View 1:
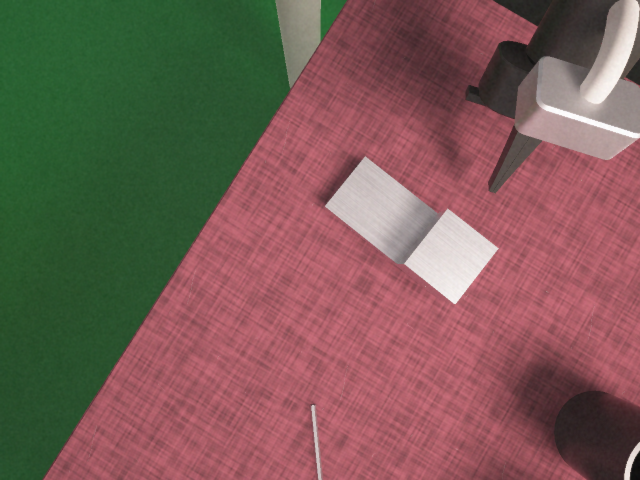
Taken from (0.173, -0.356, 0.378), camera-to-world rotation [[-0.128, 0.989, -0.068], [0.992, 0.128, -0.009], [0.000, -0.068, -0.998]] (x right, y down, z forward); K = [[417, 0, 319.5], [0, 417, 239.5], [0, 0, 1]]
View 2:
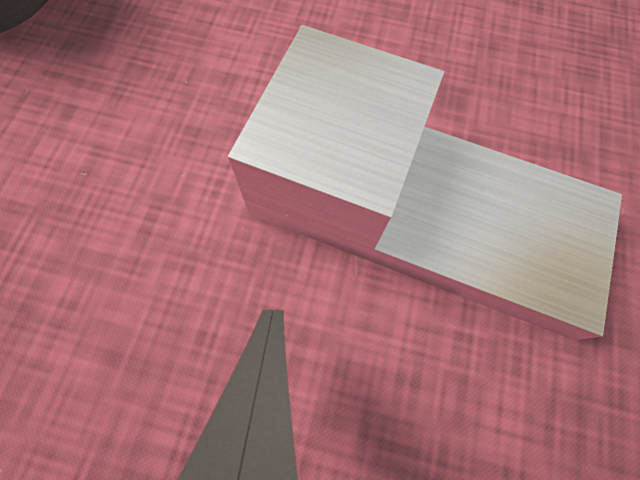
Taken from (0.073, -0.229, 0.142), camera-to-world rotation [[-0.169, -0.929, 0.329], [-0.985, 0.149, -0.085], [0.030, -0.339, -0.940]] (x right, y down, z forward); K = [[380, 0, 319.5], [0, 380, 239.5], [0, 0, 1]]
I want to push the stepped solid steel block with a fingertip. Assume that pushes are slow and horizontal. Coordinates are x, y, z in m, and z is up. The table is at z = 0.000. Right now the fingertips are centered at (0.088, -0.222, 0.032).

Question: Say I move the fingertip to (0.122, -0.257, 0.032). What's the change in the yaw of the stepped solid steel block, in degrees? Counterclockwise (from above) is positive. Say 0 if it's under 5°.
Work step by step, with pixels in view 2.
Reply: The push goes from (273, 328) to (368, 201).
In view 2, it goes mostly up.
The center of mass is at (392, 177). Projected to the push's height, it's at (402, 155).
The push's line passes through the center of mass.
Pushing up, through the center of mass, slides it with almost no turn.
Answer: 0

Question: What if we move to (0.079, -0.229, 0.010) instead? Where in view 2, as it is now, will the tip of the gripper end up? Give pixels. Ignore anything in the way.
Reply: (304, 357)

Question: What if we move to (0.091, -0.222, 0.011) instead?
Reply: (277, 325)

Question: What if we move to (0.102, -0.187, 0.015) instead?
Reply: (168, 308)
